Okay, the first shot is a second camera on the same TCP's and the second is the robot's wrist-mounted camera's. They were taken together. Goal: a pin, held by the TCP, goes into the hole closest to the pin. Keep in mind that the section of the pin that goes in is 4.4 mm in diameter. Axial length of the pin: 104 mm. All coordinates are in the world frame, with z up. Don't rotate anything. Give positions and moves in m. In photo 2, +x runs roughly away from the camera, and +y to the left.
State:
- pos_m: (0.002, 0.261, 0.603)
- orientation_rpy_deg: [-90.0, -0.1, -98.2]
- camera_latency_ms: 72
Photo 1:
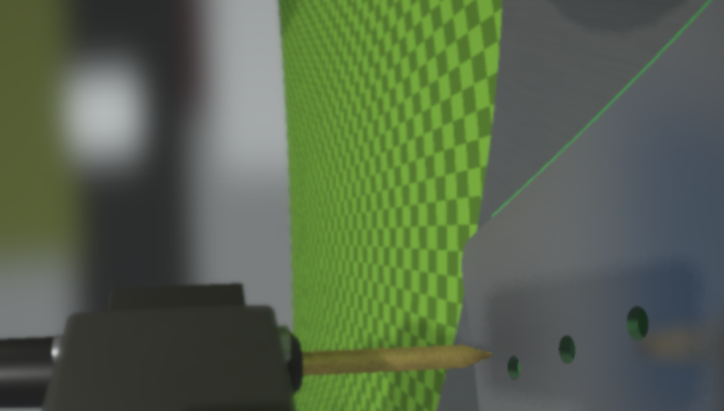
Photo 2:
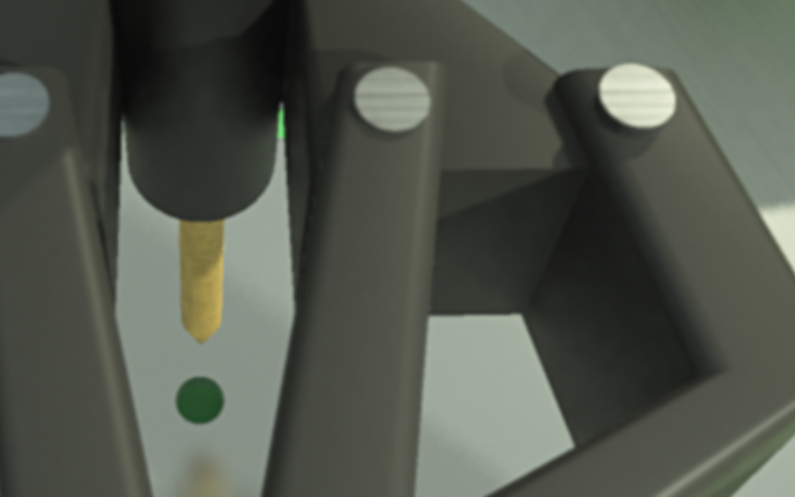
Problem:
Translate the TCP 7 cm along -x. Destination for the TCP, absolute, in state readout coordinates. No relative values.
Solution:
(-0.068, 0.261, 0.603)
